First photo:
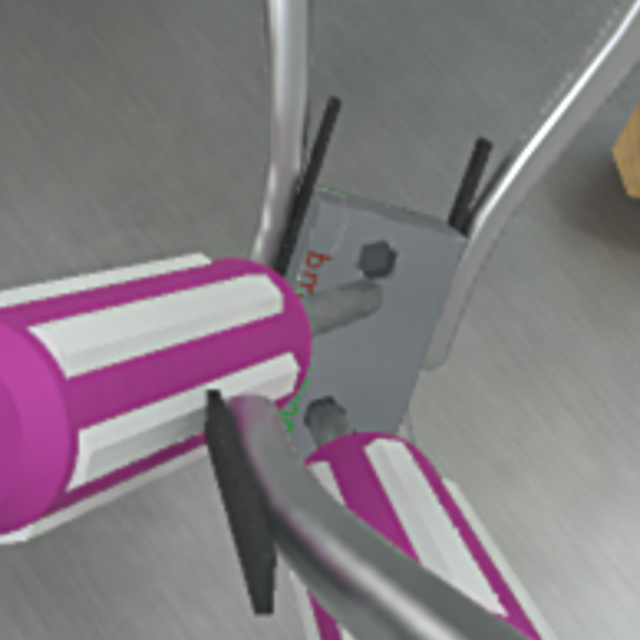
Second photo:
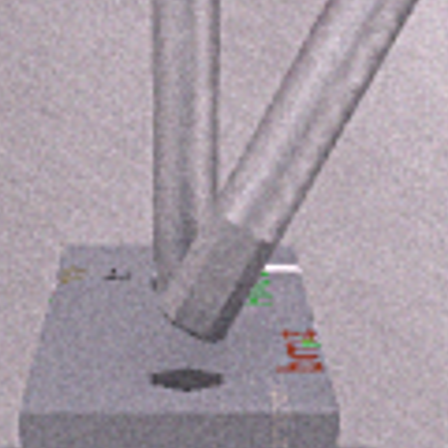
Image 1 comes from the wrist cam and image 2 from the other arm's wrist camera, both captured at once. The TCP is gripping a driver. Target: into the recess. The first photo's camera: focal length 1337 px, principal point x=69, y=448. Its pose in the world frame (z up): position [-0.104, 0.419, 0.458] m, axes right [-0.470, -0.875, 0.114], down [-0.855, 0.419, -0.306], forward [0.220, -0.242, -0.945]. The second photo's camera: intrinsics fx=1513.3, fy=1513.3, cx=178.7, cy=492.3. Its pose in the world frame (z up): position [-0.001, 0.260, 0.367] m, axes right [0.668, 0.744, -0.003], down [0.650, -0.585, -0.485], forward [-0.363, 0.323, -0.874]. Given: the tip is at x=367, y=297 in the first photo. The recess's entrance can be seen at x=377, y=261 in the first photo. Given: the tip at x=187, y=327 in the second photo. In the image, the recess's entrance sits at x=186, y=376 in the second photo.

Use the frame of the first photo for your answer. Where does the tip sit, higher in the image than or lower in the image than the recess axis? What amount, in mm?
Lower, 6 mm

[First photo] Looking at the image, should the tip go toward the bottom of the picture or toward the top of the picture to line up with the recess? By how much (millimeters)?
Up, 6 mm

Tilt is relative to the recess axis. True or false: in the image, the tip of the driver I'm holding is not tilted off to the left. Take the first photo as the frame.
True

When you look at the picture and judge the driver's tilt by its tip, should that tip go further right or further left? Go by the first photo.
The tip should go further left.

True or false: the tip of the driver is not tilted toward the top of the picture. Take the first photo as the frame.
True

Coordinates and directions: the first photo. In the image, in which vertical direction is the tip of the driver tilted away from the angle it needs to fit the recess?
Down
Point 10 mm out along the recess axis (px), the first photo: x=387, y=272
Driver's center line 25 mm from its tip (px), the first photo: x=310, y=315
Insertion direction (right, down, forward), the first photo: [0.05, -0.31, 0.95]
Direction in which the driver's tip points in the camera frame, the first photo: [0.53, -0.21, 0.82]
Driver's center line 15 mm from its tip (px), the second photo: x=275, y=172
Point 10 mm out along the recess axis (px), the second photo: x=186, y=258
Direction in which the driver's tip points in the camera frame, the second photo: [-0.48, 0.83, 0.29]
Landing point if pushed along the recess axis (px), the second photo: x=187, y=353
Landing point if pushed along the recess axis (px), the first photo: x=365, y=294
